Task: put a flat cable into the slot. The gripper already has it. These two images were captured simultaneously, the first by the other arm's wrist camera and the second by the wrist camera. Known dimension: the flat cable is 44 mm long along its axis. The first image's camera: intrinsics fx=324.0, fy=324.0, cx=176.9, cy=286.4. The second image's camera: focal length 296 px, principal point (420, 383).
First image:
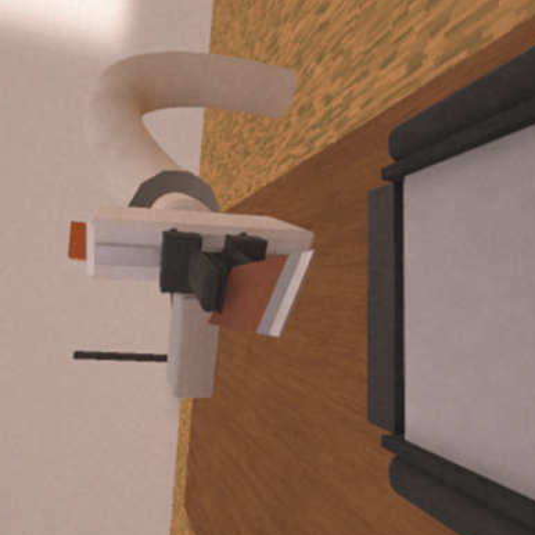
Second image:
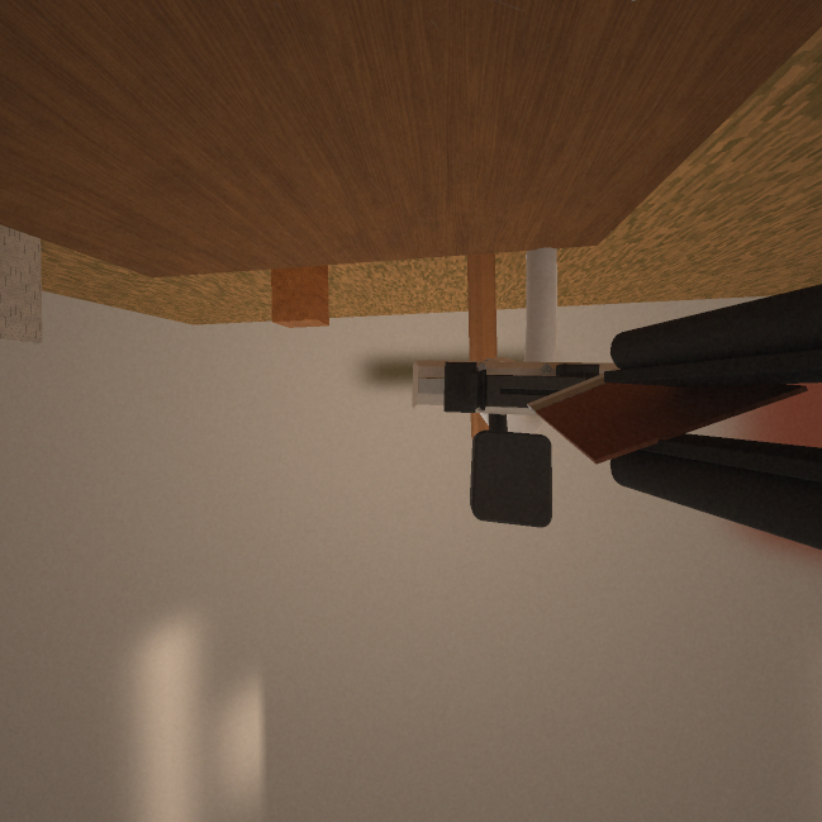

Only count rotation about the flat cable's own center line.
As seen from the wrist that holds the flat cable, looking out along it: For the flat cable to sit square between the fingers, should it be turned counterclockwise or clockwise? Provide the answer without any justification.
Clockwise
